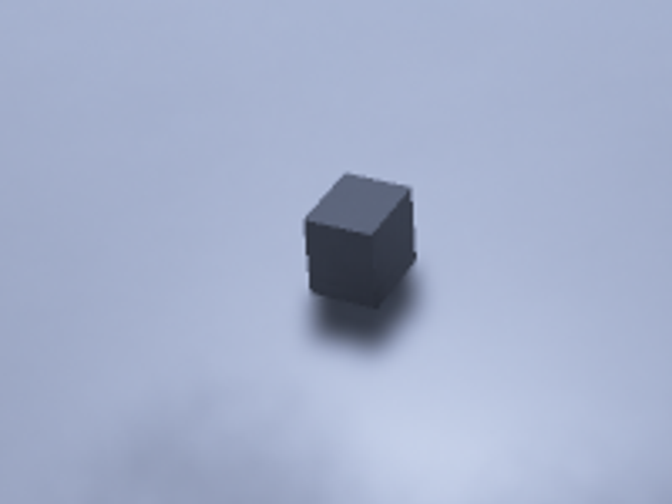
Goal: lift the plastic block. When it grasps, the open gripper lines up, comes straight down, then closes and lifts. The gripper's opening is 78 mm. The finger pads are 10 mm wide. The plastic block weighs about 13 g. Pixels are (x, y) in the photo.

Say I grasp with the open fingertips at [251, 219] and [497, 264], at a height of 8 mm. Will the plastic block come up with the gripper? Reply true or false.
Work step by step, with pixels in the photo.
Way in: clear.
The fingers overlap it by 17 mm from their tips.
Width at the pads: 21 mm
Once gripped, the pads press on it head-on.
Weight: about 13 g
Center of mass: [360, 240], 6 mm horizontally from the middle of where it's gripped
The pads can hold that.
Answer: true
